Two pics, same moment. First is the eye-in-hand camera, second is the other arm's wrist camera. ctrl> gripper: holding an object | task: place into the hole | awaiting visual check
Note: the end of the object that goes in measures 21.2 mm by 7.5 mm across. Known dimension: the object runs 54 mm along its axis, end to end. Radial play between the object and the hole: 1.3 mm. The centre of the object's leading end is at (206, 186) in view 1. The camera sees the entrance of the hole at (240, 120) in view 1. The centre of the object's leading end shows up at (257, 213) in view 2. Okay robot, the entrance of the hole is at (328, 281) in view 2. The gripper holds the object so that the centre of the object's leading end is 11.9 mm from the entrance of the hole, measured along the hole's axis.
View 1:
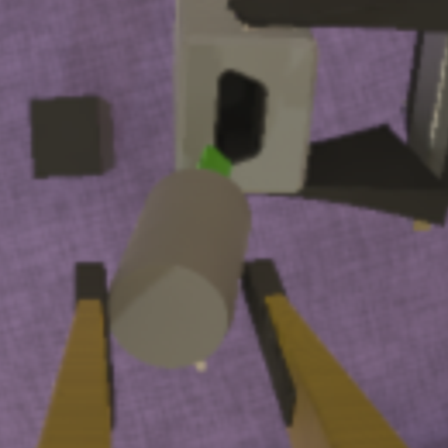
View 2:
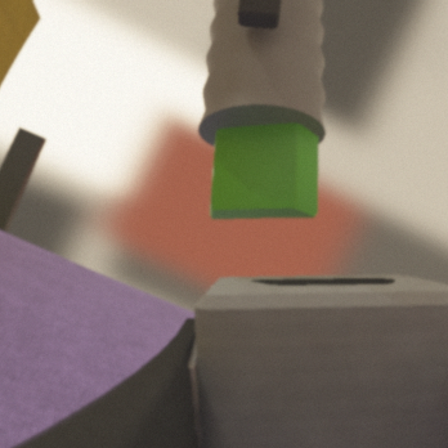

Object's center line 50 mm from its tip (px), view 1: (170, 306)
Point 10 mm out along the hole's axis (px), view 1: (243, 139)
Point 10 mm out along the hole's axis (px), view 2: (327, 221)
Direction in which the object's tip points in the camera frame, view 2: [-0.04, 1.00, -0.02]
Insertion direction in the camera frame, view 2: [0.02, 0.99, 0.16]
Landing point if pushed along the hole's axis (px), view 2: (258, 278)
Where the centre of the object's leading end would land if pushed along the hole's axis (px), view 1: (204, 161)
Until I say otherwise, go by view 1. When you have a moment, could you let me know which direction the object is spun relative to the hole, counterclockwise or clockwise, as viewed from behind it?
Clockwise
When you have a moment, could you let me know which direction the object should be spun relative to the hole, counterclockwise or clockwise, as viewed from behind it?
Counterclockwise
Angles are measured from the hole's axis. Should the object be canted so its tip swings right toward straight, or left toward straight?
Left
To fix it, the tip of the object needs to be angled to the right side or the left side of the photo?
It needs to be angled to the left side.
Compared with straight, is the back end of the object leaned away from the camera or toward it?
Toward the camera
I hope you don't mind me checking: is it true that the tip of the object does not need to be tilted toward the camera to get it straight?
No
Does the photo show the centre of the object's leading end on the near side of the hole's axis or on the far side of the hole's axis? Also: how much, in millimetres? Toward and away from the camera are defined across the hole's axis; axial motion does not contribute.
Far side, 9.9 mm
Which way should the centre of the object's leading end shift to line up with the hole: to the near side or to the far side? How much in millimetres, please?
Near side, 9.9 mm
